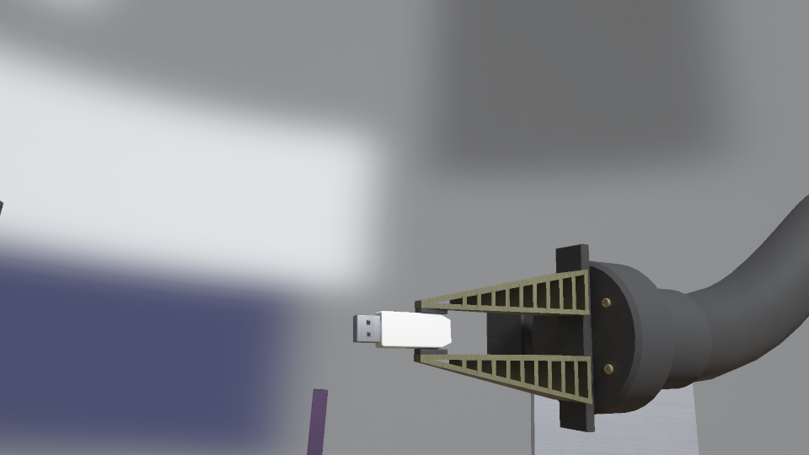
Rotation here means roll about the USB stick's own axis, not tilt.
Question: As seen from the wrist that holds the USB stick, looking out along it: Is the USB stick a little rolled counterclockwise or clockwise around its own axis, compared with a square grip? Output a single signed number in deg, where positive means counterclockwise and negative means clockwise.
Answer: -6
